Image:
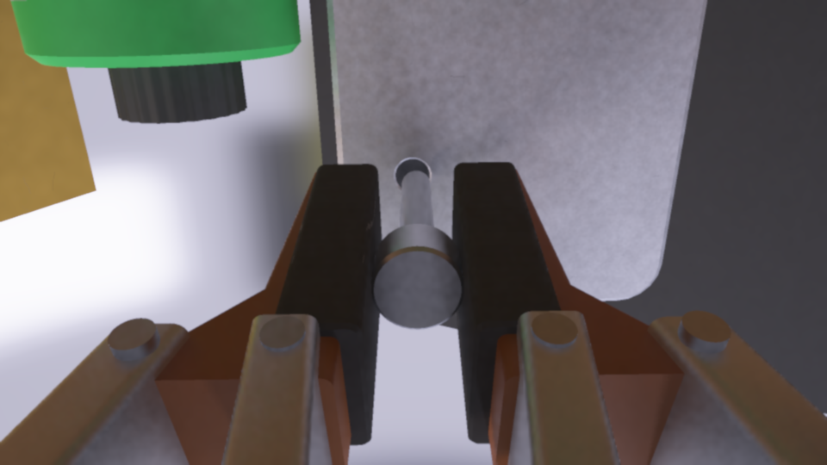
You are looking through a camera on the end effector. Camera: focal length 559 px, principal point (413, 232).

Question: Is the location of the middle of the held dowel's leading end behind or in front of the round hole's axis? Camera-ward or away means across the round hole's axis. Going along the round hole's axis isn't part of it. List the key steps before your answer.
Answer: Tip at (416, 183), round hole at (412, 176)
Gap along the axis ≈ 2.8 mm
Pushed straight in, it lands at (416, 179)
Its miss has a component of 3.2 px away from the viewer
Scale that way ≈ 4.54 px/mm
Offset = 3.2 / 4.54 = 0.7 mm
Final answer: behind

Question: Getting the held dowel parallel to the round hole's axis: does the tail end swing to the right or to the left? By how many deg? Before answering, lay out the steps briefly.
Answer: Tip at (416, 183)
30 mm back along its center line: (416, 241)
If it were straight, that would be at (416, 241)
The difference has a component of 0.0 px to the right
At about 6.35 px/mm, that's 0.0 / 6.35 = 0.0 mm
Its tail end leans asin(0.0 / 30) = 0° that way
Final answer: 0°

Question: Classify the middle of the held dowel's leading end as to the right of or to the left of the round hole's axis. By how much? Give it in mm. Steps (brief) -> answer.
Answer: Tip at (416, 183), round hole at (412, 176)
Gap along the axis ≈ 2.8 mm
Pushed straight in, it lands at (416, 179)
Its miss has a component of 3.3 px to the right
Scale that way ≈ 4.73 px/mm
Offset = 3.3 / 4.73 = 0.7 mm
Final answer: right, 0.7 mm
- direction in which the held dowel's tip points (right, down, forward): [0.00, -0.38, 0.92]
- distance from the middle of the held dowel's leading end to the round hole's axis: 1.0 mm
